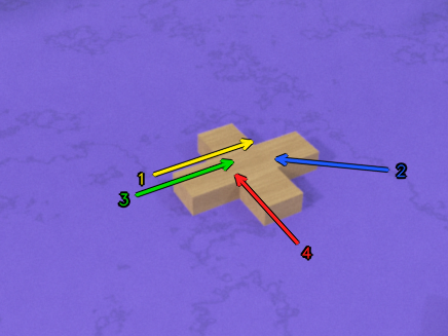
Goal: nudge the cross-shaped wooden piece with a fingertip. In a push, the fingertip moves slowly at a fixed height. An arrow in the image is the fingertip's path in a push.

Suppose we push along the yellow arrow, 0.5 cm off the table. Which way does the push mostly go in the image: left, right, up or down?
right

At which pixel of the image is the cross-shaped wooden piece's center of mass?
[247, 171]

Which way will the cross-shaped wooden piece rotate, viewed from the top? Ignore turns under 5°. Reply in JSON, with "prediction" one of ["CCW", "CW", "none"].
{"prediction": "CW"}
